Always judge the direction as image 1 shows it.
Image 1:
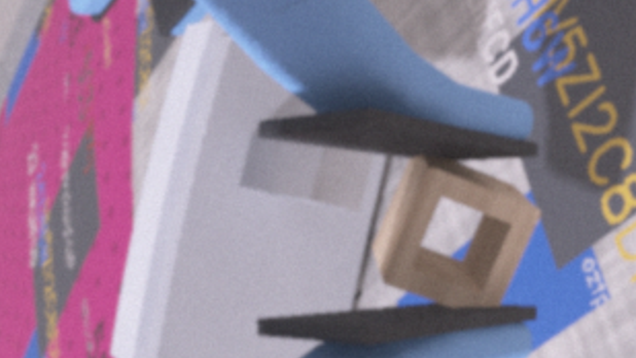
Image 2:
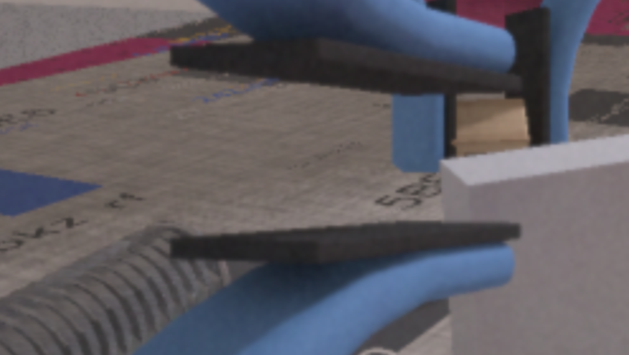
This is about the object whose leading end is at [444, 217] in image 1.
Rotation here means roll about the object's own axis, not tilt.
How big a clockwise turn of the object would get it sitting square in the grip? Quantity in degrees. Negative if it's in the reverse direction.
-20
